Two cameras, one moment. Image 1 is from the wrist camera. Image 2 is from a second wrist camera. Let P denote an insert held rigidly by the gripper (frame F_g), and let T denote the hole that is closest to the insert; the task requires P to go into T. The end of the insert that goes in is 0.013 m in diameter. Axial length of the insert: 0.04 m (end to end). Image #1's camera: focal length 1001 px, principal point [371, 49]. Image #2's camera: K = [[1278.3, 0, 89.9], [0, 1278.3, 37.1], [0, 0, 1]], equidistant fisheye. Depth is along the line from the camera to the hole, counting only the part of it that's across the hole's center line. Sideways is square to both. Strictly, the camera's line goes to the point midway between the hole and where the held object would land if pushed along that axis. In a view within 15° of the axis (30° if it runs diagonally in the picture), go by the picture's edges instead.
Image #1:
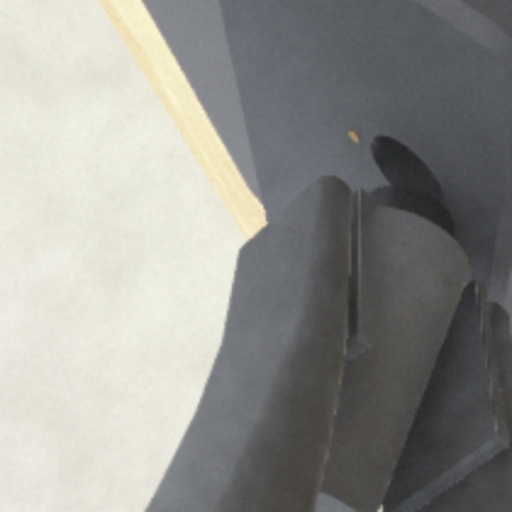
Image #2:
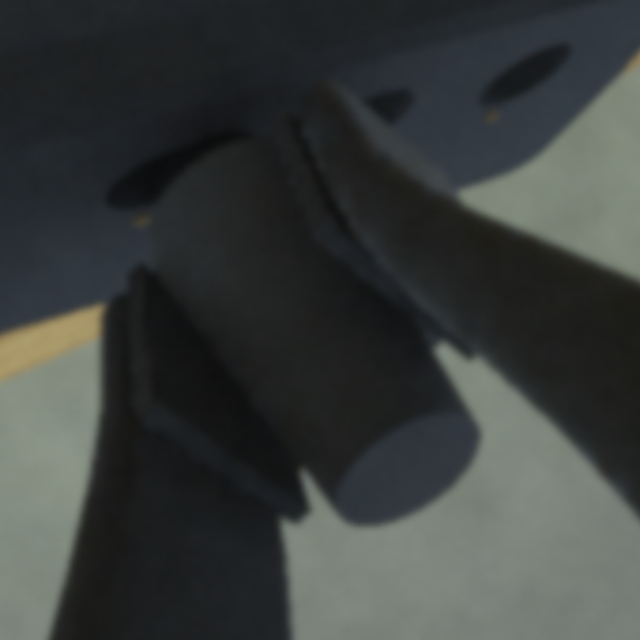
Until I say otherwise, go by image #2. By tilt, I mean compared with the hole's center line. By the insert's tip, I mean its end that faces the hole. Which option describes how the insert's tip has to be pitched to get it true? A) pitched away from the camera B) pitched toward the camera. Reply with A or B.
B

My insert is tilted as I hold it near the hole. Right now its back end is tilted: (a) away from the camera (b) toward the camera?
b

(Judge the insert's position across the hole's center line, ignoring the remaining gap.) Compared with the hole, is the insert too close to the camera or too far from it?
Too close

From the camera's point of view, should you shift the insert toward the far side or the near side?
The far side

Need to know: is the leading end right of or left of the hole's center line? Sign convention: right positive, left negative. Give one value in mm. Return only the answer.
4

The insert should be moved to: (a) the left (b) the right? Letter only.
a

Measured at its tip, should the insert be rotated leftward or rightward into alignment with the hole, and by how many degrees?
Rightward, 5°

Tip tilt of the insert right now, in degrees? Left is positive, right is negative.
+5°
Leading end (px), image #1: [408, 215]
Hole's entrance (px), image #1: [407, 174]
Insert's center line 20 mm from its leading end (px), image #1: [365, 346]
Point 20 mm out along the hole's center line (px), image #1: [299, 277]
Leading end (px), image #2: [215, 181]
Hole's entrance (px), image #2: [165, 177]
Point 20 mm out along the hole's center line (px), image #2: [245, 352]
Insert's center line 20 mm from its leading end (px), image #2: [301, 310]
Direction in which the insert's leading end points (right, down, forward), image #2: [-0.32, -0.49, 0.81]
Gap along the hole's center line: 3 mm
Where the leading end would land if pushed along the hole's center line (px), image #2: [203, 156]
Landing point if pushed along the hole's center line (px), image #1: [423, 200]

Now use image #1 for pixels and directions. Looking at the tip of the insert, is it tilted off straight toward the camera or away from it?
Away

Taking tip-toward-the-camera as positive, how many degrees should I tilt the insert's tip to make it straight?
17 degrees
